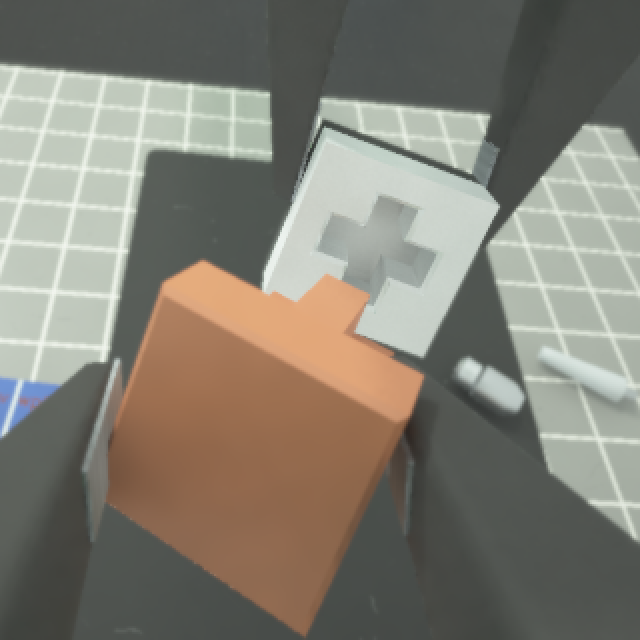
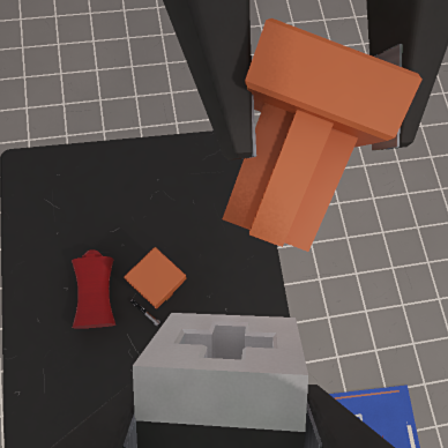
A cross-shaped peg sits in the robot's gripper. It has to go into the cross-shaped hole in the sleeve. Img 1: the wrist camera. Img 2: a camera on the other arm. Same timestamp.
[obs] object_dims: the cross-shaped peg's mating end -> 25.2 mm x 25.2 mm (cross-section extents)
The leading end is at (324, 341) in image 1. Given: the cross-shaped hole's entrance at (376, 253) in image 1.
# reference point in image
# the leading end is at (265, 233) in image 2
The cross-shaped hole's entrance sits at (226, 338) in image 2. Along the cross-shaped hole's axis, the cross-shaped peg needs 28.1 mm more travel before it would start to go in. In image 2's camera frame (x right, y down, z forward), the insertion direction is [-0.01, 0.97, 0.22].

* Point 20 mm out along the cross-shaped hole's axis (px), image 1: (387, 294)
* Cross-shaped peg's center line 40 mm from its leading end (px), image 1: (246, 441)
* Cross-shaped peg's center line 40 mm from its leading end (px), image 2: (322, 87)
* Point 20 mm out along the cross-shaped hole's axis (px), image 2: (227, 267)
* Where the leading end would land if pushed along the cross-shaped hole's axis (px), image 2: (262, 327)
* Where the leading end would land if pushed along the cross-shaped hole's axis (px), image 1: (319, 277)

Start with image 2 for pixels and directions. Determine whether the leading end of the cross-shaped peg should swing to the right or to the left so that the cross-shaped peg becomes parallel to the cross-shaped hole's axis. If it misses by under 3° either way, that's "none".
Right

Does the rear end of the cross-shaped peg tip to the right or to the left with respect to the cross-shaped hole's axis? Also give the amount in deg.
Right, 20°

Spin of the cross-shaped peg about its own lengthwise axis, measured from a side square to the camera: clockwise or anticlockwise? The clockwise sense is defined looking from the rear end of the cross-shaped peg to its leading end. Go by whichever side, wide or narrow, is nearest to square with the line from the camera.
Anticlockwise

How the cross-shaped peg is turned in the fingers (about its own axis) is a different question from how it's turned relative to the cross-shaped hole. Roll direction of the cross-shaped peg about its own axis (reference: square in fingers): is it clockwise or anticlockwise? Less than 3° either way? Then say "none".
Clockwise

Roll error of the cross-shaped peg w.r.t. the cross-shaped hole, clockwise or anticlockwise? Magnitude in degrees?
Anticlockwise, 1°

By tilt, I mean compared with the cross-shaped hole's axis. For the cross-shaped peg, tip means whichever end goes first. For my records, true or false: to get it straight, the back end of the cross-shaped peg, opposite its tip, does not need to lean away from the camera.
False

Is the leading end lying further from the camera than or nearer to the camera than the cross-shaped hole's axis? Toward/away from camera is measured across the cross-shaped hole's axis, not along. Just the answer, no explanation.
Further

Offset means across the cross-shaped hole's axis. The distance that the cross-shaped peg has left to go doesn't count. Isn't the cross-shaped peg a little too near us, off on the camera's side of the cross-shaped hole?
No
